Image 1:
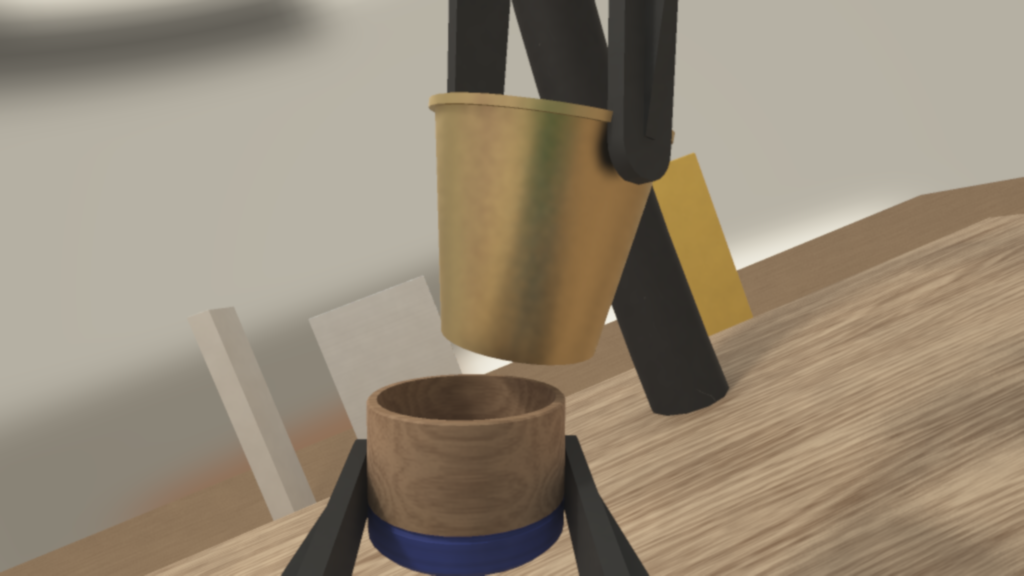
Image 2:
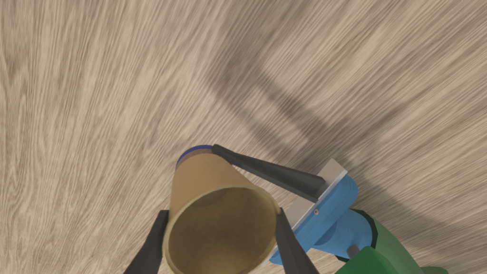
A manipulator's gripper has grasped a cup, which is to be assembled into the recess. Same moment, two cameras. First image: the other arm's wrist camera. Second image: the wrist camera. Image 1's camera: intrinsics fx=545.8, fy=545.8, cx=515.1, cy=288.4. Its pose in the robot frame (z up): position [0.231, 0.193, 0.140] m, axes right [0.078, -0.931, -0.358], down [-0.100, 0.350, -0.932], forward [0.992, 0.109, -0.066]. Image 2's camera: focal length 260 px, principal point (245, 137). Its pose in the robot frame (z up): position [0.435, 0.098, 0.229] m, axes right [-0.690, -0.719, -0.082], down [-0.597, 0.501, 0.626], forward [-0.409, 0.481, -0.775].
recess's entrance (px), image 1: (467, 394)
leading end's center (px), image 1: (518, 337)
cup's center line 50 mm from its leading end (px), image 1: (548, 136)
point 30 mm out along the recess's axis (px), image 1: (467, 267)
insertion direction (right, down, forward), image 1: [-0.01, 1.00, 0.06]
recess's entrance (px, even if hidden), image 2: (204, 191)
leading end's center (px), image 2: (203, 181)
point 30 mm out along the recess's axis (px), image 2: (205, 219)
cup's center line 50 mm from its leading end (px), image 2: (224, 233)
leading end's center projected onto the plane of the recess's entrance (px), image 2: (203, 172)
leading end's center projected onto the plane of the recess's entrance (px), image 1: (518, 384)

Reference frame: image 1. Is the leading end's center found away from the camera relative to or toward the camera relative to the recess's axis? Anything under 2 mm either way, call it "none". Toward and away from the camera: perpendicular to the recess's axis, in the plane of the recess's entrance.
away

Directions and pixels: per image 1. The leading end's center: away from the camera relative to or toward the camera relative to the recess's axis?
away

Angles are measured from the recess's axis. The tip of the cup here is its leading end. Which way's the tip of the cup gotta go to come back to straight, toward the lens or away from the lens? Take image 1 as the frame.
Toward

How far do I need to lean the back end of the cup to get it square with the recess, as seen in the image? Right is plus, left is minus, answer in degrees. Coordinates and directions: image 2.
-11°
